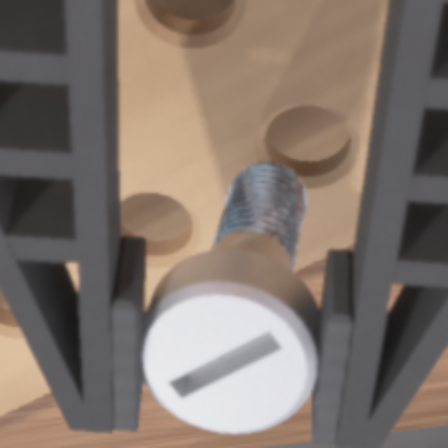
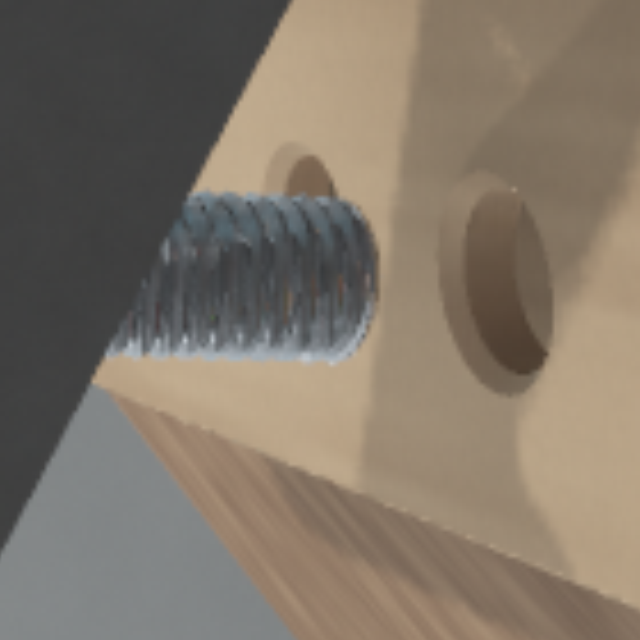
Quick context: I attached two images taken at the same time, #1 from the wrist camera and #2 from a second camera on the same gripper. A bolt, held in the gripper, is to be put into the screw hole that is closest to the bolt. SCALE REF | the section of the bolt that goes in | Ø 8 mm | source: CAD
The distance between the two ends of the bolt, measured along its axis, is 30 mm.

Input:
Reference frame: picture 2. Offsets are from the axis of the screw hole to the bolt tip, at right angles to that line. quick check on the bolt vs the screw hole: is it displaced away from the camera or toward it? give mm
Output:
away from the camera, 3.9 mm

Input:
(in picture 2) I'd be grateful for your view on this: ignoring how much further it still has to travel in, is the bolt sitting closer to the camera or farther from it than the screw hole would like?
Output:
farther

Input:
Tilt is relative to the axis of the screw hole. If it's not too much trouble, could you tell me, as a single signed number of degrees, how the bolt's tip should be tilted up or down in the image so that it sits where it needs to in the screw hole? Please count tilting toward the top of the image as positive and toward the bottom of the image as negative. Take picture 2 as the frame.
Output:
+10°

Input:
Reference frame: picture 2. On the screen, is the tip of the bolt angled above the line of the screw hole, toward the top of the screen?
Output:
No

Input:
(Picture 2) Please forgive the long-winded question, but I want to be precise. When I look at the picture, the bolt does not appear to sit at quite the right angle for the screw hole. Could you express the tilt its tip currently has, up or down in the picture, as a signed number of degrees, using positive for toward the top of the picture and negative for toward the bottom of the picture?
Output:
-10°

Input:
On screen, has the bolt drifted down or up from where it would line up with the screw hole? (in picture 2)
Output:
Up

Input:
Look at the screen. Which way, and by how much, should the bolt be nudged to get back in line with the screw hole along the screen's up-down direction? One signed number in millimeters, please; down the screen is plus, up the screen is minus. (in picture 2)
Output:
+1.3 mm

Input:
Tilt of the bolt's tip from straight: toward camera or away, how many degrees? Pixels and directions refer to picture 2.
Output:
Away, 4°
